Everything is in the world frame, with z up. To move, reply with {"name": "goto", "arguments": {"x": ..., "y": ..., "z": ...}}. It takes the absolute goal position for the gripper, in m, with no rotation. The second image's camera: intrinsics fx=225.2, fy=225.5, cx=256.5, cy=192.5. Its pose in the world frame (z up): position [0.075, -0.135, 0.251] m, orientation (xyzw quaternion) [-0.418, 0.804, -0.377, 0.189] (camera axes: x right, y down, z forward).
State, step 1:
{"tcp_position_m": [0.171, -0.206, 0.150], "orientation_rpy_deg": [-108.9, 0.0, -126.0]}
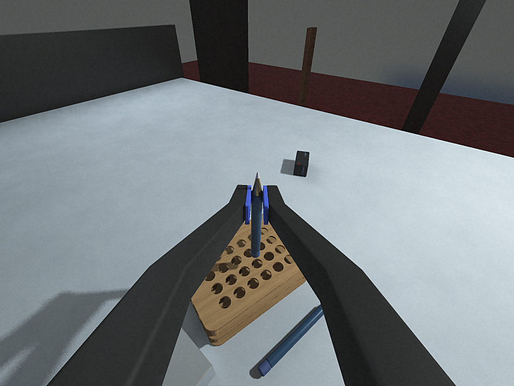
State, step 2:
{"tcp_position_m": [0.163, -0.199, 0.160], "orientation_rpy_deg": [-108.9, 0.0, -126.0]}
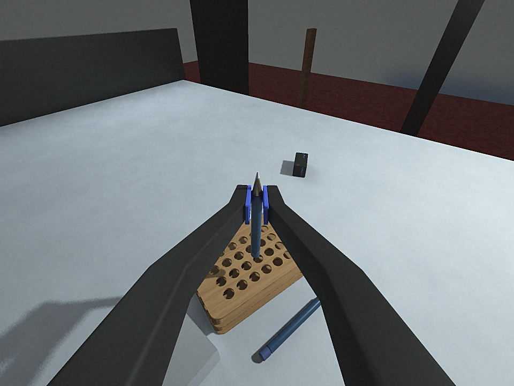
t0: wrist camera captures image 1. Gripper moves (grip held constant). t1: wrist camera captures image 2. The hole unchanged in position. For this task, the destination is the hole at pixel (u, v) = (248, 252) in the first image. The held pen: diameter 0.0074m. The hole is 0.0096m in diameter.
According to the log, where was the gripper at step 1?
[0.171, -0.206, 0.150]

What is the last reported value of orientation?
[-108.9, 0.0, -126.0]
